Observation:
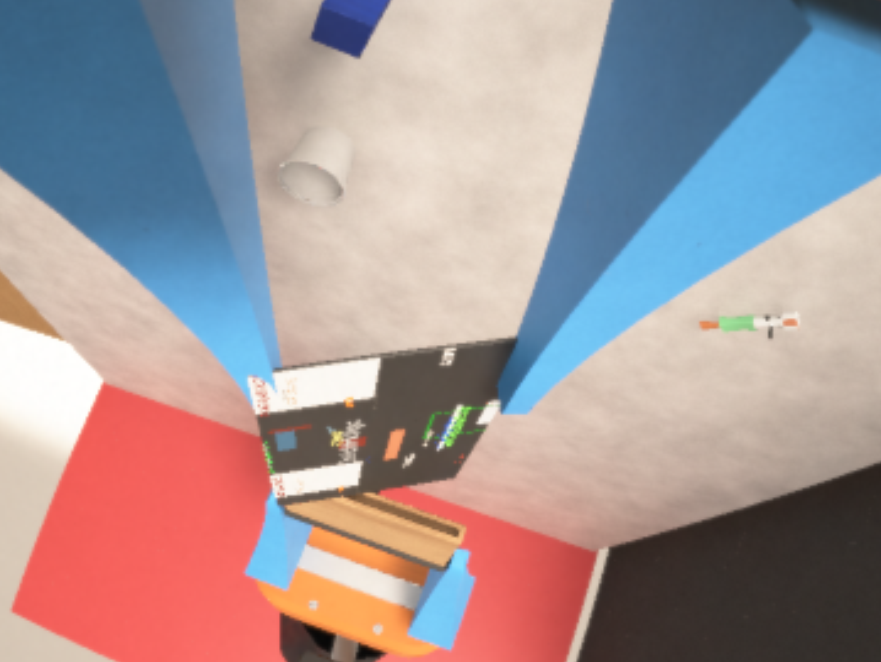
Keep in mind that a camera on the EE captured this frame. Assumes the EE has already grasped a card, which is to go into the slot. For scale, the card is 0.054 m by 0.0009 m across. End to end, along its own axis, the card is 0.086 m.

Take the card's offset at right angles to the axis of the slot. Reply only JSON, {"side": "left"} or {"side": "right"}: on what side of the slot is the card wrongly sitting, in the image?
{"side": "left"}
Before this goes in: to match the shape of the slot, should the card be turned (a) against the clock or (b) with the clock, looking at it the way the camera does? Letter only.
b
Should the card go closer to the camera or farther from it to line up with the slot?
Closer
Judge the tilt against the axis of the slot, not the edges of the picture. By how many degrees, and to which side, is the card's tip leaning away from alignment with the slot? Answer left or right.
2 degrees, left
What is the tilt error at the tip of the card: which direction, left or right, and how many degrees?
Left, 2°
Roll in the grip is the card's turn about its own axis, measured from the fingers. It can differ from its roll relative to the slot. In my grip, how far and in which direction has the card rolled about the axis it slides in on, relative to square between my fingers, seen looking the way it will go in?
10° counterclockwise
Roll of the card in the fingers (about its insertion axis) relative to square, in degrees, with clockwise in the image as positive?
-10°
